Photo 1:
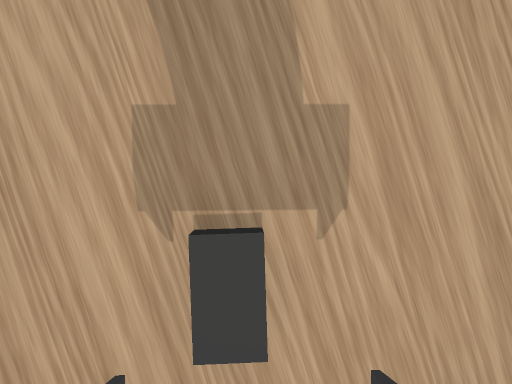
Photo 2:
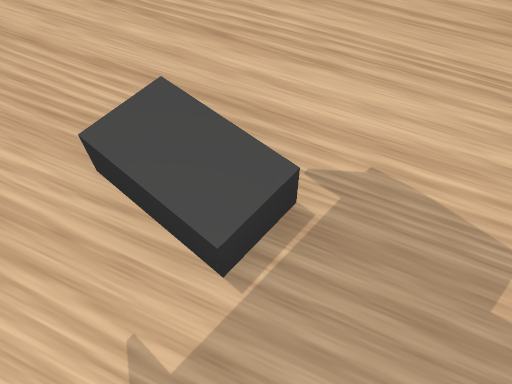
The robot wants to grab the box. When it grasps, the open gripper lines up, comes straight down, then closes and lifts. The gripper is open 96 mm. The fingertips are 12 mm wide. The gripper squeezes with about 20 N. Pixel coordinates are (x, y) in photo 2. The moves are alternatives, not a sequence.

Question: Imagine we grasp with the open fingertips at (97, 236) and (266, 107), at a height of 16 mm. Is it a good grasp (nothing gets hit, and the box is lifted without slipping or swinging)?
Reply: Yes

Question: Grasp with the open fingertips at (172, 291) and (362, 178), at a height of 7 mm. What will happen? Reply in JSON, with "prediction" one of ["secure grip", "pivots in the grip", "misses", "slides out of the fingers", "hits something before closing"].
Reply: {"prediction": "slides out of the fingers"}

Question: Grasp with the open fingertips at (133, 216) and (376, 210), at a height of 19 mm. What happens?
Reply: It slips out as the fingers close.

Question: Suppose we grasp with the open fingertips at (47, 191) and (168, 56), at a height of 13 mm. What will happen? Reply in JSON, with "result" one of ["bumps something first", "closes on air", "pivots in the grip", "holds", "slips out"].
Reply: {"result": "slips out"}

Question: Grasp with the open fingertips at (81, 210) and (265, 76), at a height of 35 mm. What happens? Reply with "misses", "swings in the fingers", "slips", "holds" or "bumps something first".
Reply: misses

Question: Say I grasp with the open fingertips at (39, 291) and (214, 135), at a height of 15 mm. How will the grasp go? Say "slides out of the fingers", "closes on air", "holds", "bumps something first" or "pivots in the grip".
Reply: bumps something first
